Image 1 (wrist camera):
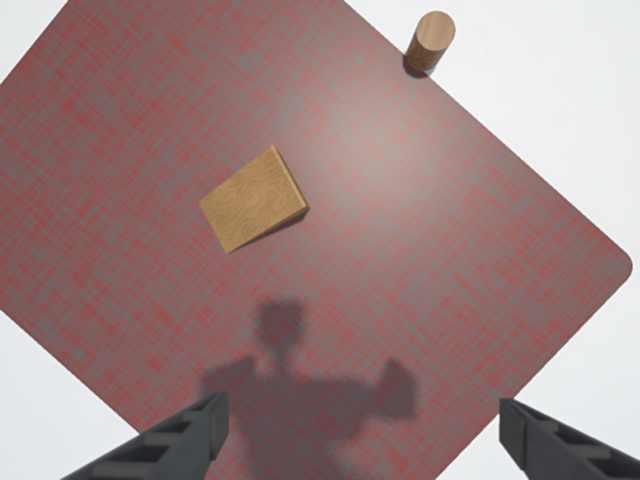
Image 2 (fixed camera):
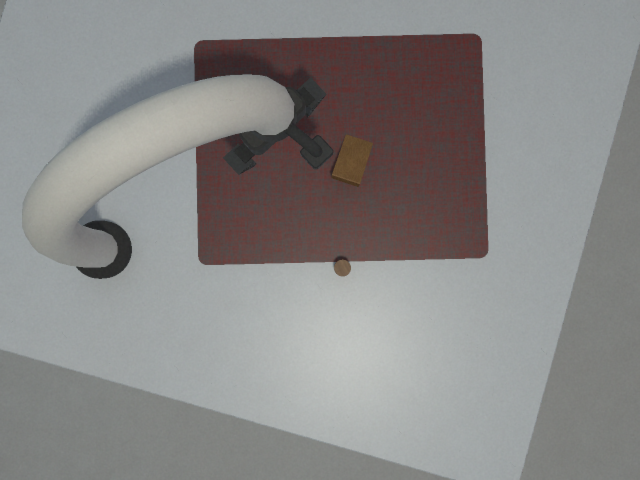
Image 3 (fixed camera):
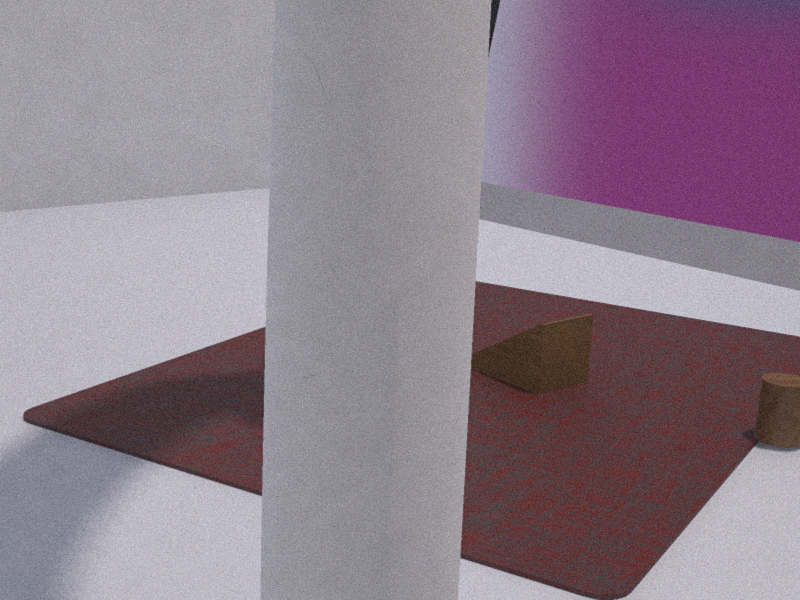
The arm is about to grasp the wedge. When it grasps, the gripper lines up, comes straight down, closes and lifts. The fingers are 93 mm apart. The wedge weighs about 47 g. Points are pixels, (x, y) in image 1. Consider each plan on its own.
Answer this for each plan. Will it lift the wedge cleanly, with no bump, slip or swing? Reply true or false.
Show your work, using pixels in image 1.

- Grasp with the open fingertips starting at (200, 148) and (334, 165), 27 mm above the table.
Way in: clear.
The fingers overlap it by 17 mm from their tips.
They meet a corner or a slope.
That's too steep for friction to hold.
Answer: false

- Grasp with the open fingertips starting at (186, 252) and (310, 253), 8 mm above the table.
Way in: clear.
The fingers overlap it by 6 mm from their tips.
They meet a corner or a slope.
That's too steep for friction to hold.
Answer: false
